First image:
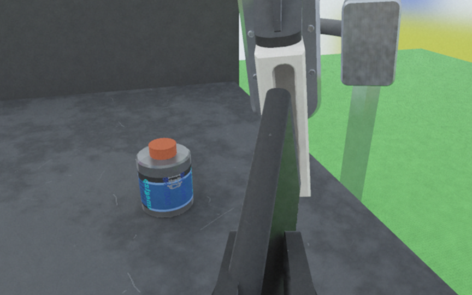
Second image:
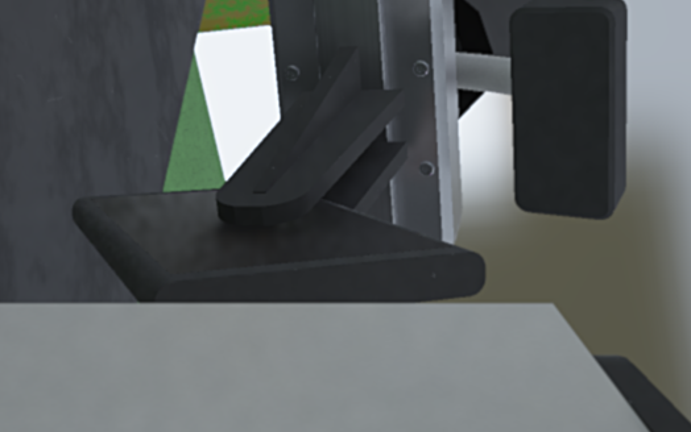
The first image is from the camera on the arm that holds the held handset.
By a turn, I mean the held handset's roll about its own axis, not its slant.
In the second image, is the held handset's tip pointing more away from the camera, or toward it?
toward
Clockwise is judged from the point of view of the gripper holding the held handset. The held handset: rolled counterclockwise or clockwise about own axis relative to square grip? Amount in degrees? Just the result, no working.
counterclockwise, 8.2 degrees
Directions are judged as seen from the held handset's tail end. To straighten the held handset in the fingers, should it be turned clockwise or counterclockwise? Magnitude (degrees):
clockwise, 8.2 degrees
